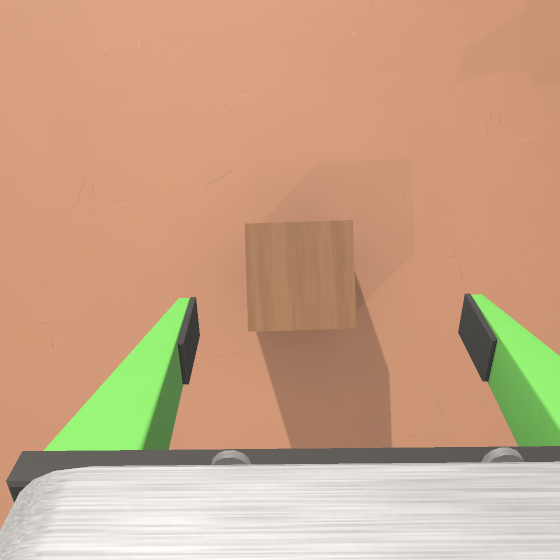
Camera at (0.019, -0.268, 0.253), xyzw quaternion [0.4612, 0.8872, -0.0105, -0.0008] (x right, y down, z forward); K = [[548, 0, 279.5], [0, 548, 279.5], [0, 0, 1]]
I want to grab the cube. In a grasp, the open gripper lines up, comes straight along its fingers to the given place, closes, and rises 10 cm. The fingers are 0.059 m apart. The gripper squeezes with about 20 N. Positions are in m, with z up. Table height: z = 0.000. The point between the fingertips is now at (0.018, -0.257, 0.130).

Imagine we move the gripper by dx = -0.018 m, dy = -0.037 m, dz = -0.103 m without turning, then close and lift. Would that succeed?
No

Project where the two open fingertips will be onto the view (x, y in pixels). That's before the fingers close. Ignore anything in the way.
(190, 216) and (332, 214)
